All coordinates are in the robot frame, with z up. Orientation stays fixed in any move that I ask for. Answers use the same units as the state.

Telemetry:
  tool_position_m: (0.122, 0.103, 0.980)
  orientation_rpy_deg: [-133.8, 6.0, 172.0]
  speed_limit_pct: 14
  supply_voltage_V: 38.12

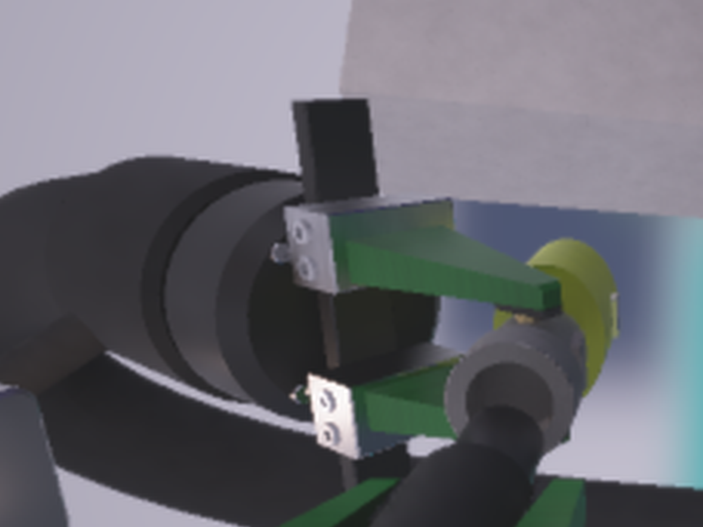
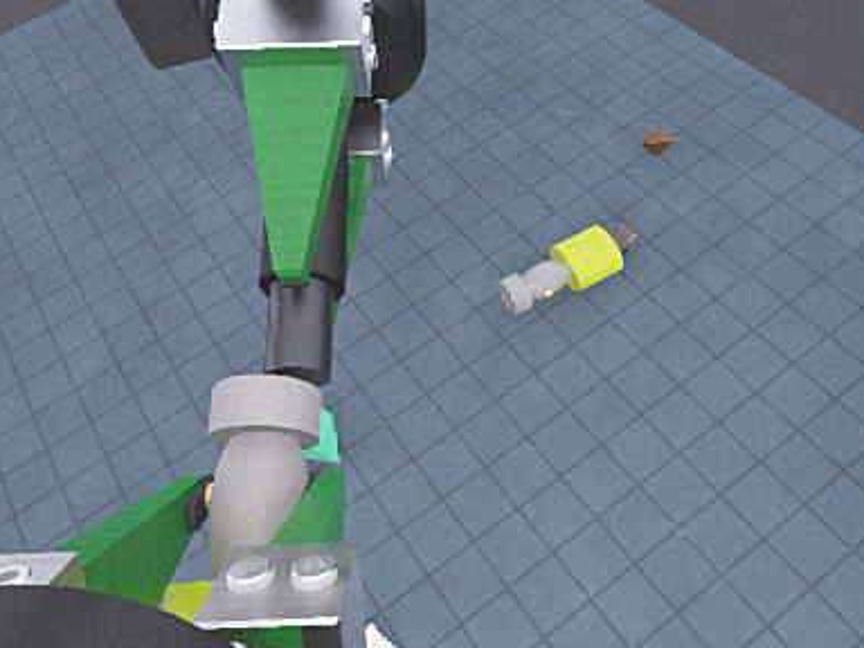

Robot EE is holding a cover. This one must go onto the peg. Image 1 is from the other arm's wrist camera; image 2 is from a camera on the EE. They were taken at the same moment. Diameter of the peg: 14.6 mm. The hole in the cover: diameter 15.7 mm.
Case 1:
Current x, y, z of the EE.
(0.122, 0.103, 0.980)
